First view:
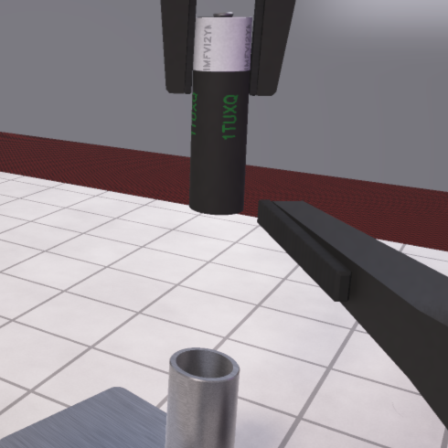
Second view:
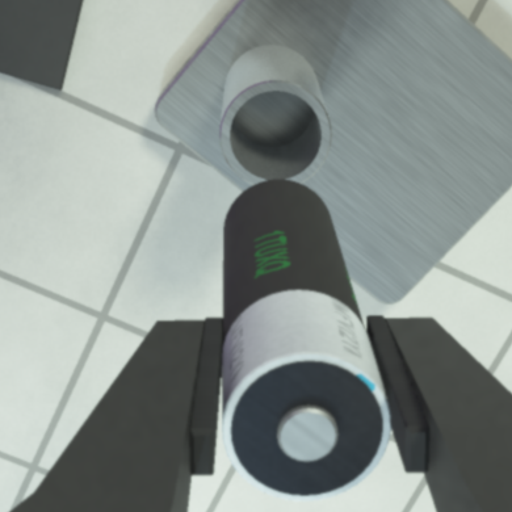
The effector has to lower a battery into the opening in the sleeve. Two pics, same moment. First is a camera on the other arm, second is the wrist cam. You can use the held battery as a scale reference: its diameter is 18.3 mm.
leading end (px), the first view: (216, 208)
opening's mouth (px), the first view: (204, 363)
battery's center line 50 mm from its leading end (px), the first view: (221, 62)
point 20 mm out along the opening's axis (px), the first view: (207, 311)
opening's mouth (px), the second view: (275, 136)
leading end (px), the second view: (277, 231)
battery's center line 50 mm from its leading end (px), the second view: (297, 367)
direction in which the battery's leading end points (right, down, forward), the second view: [-0.03, -0.33, 0.94]
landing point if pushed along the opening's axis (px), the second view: (271, 145)
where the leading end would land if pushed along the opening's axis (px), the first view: (206, 360)

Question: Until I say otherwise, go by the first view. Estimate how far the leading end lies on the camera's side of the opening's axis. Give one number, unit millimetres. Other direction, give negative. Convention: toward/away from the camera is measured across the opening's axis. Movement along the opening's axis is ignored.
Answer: -2.1

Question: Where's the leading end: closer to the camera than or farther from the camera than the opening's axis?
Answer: farther

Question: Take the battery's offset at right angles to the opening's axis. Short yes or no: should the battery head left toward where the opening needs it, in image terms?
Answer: Yes

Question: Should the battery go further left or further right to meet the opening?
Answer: left

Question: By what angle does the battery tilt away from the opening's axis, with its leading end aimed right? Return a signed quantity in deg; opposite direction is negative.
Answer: 1.3

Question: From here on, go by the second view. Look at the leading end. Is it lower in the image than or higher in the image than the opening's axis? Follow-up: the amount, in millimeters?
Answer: lower, 2.0 mm

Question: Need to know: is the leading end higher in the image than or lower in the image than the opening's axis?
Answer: lower
